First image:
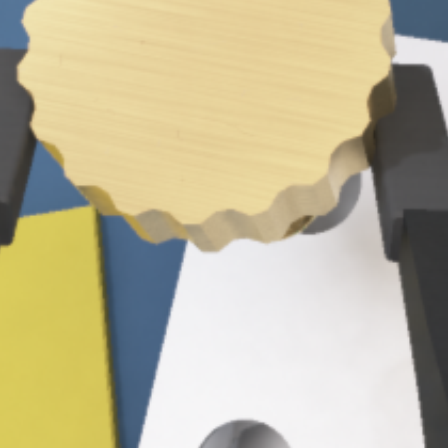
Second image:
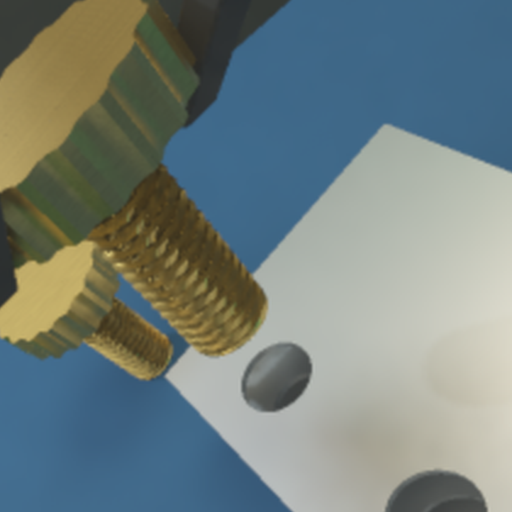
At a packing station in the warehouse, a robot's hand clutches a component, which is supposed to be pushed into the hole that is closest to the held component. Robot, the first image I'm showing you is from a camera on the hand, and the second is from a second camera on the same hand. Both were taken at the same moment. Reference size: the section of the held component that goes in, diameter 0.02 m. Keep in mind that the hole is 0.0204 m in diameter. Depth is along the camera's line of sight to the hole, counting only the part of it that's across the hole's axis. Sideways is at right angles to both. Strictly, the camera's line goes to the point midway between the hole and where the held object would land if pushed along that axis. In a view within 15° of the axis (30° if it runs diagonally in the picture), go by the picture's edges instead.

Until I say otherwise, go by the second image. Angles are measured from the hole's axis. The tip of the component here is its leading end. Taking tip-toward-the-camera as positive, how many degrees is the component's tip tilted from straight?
8 degrees
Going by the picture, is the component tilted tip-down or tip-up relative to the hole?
tip-down
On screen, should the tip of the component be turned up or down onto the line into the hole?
up
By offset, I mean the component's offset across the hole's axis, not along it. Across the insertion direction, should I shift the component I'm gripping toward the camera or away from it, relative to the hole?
I should shift it away from the camera.
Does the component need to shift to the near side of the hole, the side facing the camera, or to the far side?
far
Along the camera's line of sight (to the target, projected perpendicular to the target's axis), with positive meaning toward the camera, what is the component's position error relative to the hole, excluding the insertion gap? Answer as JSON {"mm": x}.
{"mm": 7.1}
